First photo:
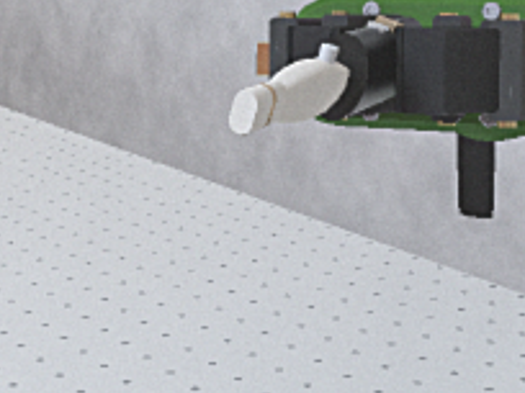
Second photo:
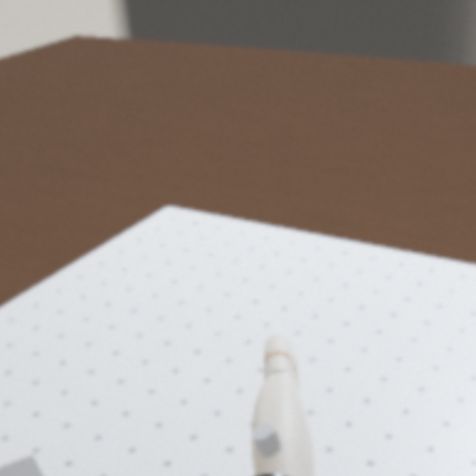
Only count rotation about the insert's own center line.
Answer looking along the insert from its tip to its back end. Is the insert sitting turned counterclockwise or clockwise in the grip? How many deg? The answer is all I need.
clockwise, 19°
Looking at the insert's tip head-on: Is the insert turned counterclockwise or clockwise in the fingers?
clockwise
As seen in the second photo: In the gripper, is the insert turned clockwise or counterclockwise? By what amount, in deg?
counterclockwise, 19°
